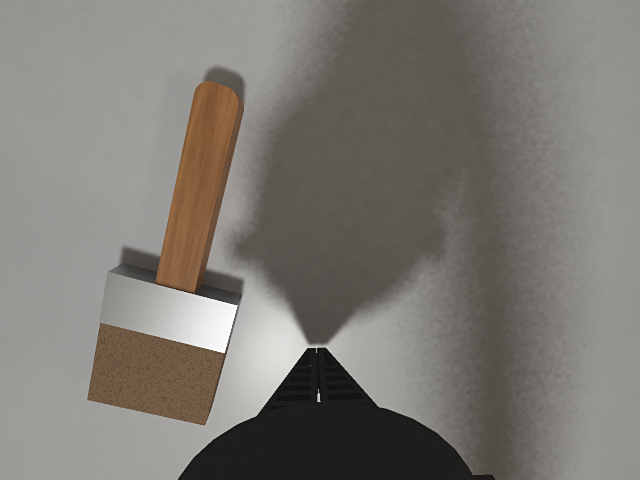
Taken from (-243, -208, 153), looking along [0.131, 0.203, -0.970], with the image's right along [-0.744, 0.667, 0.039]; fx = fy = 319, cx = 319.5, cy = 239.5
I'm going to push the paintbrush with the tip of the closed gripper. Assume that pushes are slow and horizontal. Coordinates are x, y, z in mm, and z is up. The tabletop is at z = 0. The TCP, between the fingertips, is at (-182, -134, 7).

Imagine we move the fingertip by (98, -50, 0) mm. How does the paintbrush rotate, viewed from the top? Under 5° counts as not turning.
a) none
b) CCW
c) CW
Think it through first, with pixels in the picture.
The push goes from (316, 354) to (113, 407).
In the picture, it goes mostly left.
The center of mass is at (176, 299).
The push's line passes below the center of mass.
Pushing left, below the center of mass, turns it clockwise.
Answer: c
